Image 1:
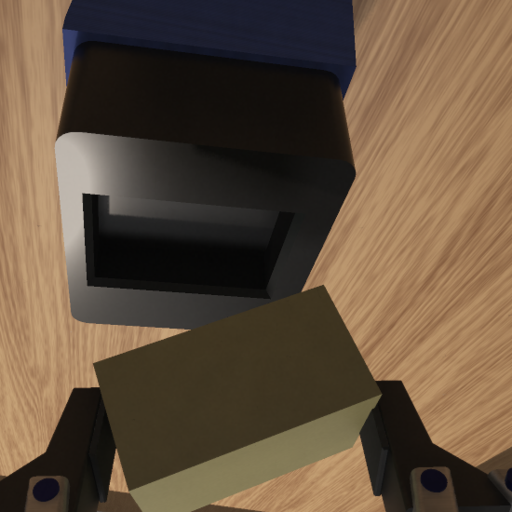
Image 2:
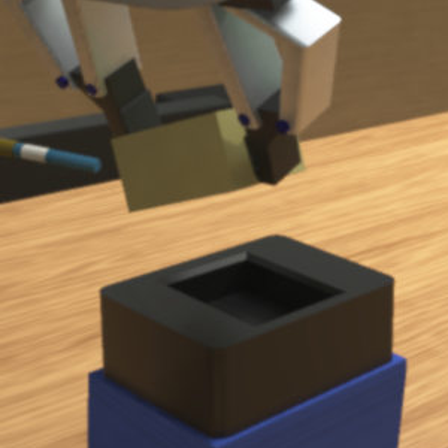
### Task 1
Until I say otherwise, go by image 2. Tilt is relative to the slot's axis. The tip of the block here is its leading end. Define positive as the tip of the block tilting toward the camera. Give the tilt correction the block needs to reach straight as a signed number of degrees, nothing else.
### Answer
-15.4

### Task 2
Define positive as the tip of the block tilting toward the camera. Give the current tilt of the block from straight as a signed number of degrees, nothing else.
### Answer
15.4

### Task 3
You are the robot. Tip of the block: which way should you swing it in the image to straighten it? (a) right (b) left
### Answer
b

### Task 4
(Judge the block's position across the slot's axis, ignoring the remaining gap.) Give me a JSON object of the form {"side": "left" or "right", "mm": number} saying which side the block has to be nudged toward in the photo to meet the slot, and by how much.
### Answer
{"side": "right", "mm": 10.7}
